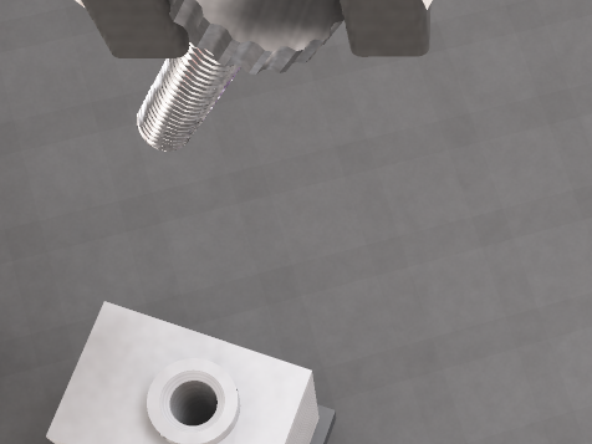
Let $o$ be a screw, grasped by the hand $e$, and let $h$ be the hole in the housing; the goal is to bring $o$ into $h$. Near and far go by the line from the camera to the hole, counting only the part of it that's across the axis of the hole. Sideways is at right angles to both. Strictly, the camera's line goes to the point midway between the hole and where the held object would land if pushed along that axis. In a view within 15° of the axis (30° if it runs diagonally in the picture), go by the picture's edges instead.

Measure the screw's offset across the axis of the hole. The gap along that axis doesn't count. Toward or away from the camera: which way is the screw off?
Away from the camera

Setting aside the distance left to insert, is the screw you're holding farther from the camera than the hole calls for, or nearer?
Farther

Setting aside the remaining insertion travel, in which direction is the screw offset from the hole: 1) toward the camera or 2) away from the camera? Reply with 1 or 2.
2

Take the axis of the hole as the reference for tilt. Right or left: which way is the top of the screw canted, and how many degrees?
Right, 16 degrees

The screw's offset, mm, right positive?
13.4 mm

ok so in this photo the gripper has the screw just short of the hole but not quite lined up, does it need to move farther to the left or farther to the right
farther to the left

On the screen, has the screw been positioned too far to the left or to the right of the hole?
It has been positioned too far to the right.

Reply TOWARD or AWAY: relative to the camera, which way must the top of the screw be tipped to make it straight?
AWAY
